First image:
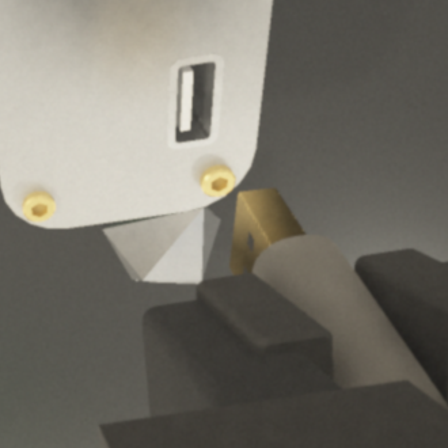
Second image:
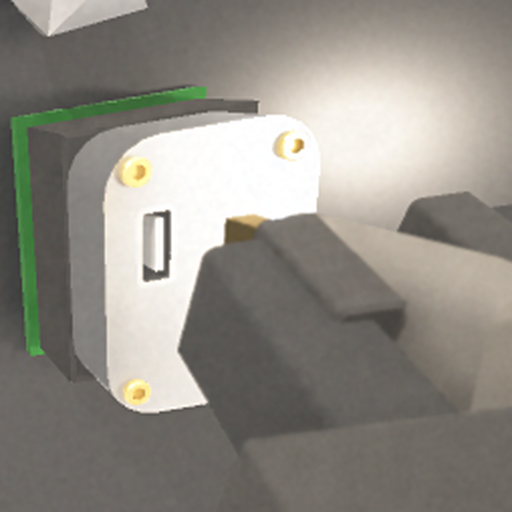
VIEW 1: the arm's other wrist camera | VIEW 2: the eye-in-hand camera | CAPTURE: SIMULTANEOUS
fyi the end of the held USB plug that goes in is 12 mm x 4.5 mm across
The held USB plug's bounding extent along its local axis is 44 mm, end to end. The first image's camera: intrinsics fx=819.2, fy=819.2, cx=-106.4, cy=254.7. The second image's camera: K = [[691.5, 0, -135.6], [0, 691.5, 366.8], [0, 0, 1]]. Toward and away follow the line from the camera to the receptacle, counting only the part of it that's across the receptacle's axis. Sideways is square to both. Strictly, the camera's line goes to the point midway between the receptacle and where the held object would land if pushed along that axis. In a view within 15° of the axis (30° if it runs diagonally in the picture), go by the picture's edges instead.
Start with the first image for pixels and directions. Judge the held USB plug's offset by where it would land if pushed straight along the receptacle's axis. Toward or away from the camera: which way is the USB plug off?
Away from the camera
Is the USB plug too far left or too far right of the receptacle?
left
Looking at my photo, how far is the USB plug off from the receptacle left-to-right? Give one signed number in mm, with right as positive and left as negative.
-2 mm
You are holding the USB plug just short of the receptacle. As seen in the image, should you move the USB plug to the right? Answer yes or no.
Yes
